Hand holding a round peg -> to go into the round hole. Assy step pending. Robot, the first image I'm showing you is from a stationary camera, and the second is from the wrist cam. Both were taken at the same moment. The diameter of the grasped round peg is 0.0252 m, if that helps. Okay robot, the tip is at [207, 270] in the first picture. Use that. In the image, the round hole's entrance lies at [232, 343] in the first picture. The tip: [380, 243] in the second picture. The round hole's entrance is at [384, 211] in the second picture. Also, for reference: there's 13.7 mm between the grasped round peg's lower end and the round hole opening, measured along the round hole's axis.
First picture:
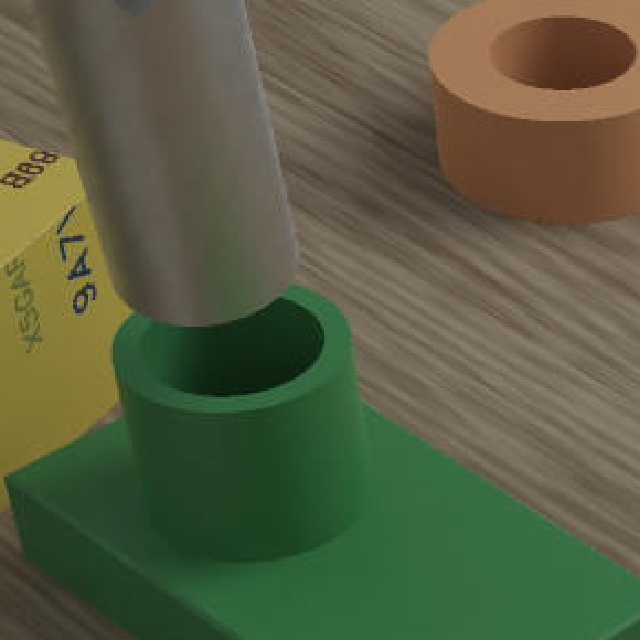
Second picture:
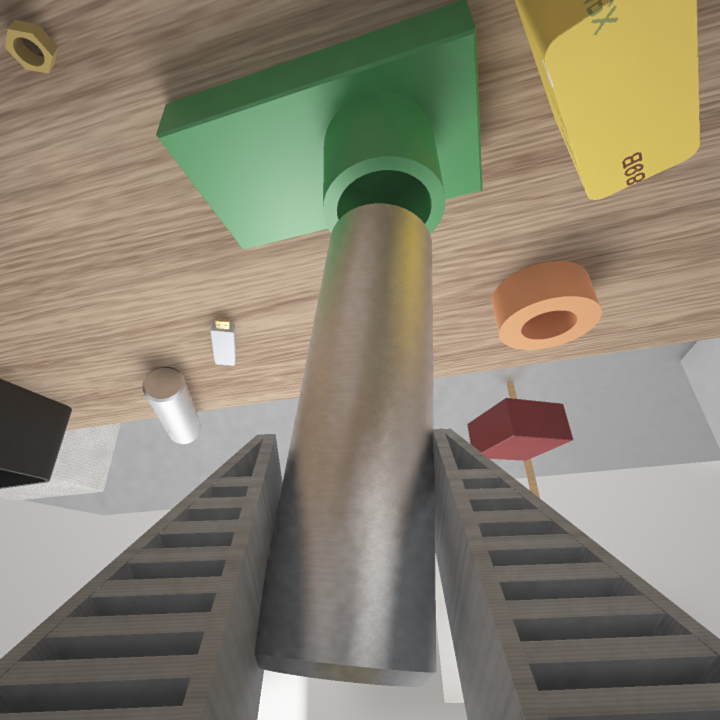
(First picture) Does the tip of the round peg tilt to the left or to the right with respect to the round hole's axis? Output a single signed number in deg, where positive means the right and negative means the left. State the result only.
3

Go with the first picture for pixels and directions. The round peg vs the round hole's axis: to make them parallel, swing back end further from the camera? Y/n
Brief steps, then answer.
If it were straight, the round peg would be seen about 57° from end-on
It's seen about 49° from end-on
Its back end leans 57 - 49 = 8° nearer to the camera, so its tip points further from the camera
Final answer: Yes

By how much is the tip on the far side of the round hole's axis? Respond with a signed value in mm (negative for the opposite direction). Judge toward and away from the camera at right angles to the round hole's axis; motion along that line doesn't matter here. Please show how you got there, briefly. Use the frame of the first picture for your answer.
The first picture: tip at [207, 270], round hole at [232, 343]
The second picture: tip at [380, 243], round hole at [384, 211]
Let g be the gap along the axis, d the offset away from the first picture's camera, and s the offset to the right in the first picture
s ≈ -1.6 mm
In the first picture it looks 10.0 mm out along the axis: 0.83 g + 0.56 d = 10.0
In the second picture it looks -1.5 mm across the axis (right is positive): 0.92 d - 0.39 s = -1.5
Solving: g = 13.6 mm, d = -2.3 mm
Final answer: -2.3

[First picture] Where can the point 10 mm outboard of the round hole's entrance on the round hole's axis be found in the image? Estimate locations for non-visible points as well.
[221, 283]

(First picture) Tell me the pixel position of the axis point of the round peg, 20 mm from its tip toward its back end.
[177, 156]

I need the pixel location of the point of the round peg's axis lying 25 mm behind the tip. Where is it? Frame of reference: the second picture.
[373, 320]

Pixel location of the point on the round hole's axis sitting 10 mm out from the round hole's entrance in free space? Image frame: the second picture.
[386, 238]

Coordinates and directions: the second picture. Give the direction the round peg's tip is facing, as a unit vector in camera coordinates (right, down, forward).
[0.09, -0.82, 0.56]

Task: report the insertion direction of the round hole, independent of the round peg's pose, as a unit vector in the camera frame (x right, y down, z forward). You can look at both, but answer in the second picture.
[-0.03, -0.88, 0.48]

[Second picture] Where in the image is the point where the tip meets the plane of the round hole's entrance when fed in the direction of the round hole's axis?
[377, 205]

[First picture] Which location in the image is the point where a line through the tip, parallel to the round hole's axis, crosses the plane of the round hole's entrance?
[222, 353]
